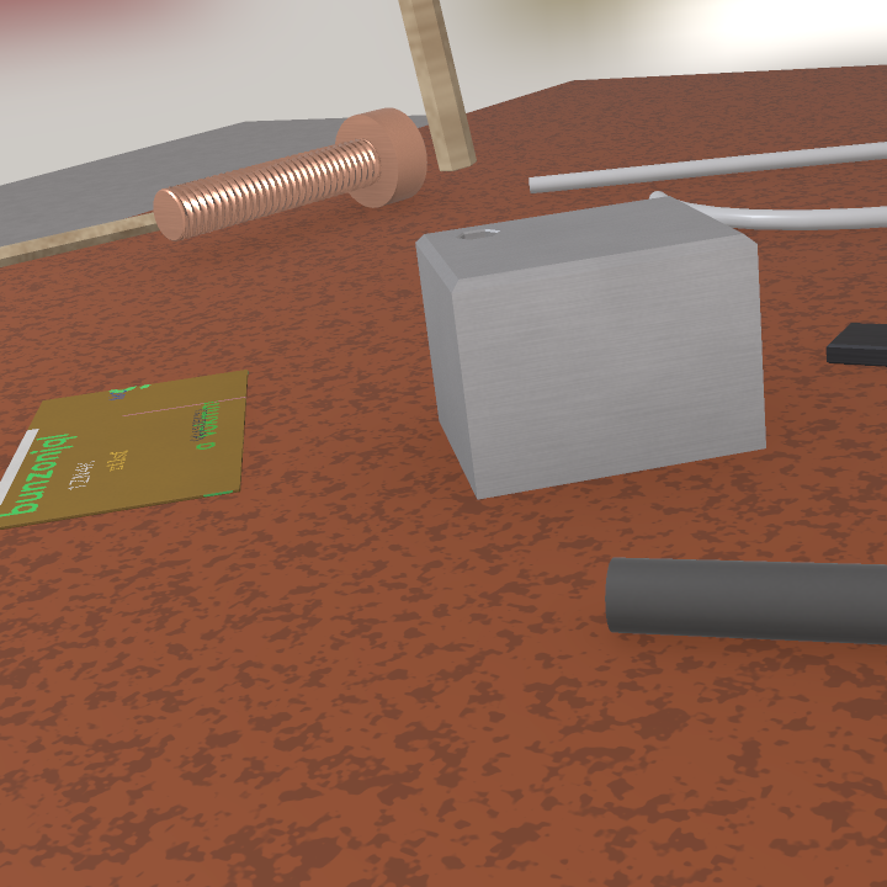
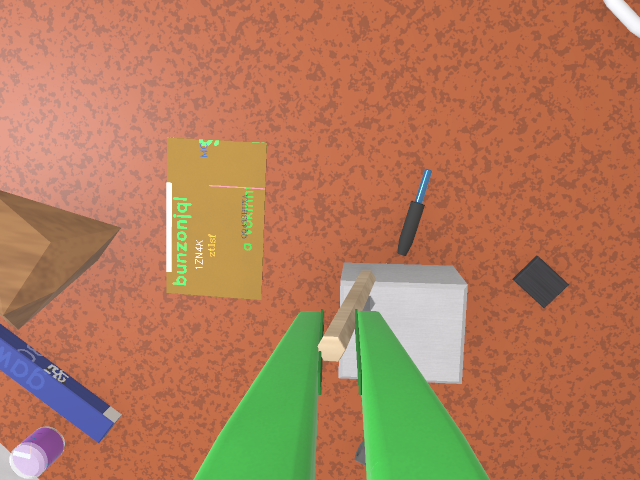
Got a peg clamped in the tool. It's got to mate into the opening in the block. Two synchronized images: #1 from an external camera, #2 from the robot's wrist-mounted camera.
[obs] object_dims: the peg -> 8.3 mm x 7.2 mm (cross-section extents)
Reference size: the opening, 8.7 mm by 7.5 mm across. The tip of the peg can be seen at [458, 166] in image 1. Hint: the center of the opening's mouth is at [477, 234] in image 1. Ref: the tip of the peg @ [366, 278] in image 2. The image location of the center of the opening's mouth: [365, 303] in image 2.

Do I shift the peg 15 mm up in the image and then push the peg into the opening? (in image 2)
No. That move goes the wrong way. Tilt the peg's tail end 6.7° right, pivoting on its leading end. Move the peg 15 mm down in the image. Then guide it straight in.
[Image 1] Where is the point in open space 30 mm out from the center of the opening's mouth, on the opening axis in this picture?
[460, 86]
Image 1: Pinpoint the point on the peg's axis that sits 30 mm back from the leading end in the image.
[424, 25]
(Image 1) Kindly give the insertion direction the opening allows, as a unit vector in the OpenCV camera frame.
[0.12, 0.93, 0.35]
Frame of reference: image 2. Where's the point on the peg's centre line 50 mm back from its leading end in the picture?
[349, 311]
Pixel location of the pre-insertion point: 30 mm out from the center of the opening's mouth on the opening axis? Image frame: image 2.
[365, 324]
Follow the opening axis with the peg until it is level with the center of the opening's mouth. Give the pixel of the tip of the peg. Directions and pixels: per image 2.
[366, 272]
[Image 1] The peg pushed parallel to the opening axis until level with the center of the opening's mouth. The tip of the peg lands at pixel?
[465, 221]
